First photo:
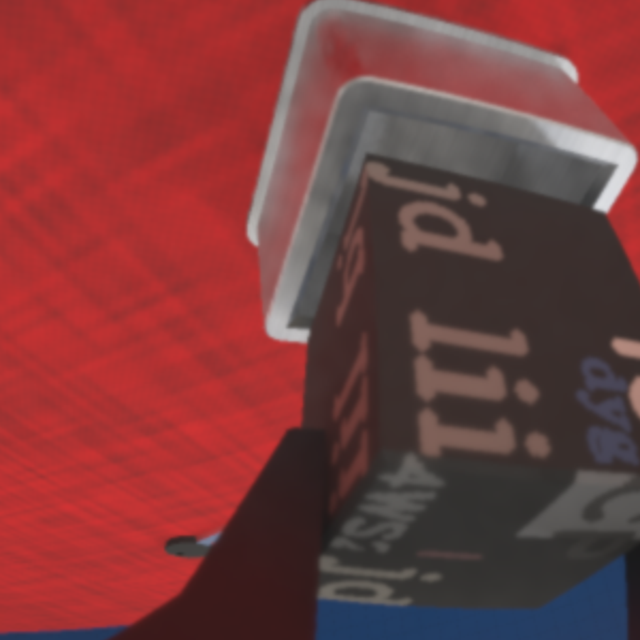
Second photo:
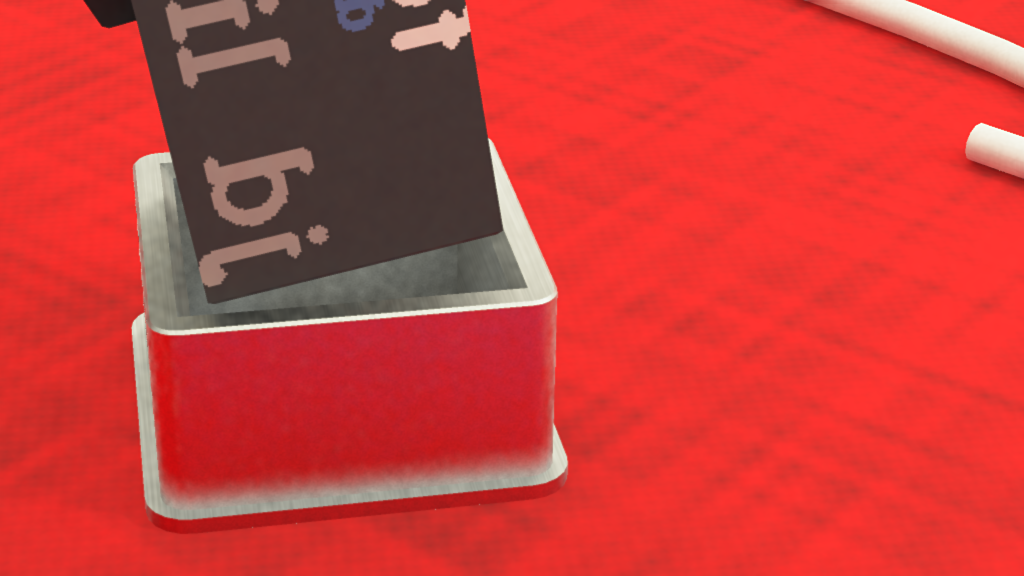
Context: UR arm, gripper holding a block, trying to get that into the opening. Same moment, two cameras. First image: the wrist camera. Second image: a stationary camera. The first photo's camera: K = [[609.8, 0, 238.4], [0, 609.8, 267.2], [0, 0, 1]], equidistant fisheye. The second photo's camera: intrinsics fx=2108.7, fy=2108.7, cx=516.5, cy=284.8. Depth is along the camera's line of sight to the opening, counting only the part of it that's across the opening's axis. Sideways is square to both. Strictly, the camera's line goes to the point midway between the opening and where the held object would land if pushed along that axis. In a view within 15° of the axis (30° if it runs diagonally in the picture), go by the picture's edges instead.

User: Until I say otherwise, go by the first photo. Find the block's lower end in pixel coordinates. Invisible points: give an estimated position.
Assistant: (448, 276)
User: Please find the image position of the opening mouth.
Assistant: (450, 249)
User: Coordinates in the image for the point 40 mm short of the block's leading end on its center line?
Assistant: (481, 508)
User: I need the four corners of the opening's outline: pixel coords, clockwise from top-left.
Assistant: (372, 117), (606, 171), (498, 340), (297, 322)
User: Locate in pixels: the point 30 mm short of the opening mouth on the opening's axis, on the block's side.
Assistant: (507, 406)
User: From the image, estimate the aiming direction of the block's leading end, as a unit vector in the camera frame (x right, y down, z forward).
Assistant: [0.13, -0.66, 0.74]
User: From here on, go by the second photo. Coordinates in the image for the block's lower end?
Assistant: (333, 206)
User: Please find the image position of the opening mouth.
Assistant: (334, 222)
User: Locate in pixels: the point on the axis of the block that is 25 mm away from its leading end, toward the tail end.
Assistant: (296, 34)
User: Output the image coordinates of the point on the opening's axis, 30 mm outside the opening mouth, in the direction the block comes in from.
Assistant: (327, 13)
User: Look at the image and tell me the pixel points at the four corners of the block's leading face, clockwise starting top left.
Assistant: (183, 180), (437, 120), (496, 234), (214, 304)
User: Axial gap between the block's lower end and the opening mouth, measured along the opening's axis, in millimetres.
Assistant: 3.7 mm
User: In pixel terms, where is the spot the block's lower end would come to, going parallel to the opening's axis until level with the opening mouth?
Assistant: (333, 230)
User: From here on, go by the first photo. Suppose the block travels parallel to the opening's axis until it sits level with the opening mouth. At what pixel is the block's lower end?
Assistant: (442, 260)
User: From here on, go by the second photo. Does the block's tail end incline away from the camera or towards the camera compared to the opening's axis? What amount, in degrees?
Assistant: towards, 1°
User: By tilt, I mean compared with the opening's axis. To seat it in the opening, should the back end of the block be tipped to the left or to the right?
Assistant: right
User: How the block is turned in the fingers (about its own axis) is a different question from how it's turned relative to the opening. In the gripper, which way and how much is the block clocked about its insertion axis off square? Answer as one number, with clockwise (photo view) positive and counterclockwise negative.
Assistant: 9°
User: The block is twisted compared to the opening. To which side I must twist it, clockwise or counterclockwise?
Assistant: Clockwise
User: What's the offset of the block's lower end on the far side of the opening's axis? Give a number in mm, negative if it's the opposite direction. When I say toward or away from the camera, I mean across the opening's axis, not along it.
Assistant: -2.4
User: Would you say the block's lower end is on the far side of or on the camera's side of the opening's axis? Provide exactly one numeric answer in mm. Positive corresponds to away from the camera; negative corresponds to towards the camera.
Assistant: -2.4
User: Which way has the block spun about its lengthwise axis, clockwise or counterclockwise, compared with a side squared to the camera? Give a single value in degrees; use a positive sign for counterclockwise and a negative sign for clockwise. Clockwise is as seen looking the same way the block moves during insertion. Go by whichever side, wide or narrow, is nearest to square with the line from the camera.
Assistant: 4
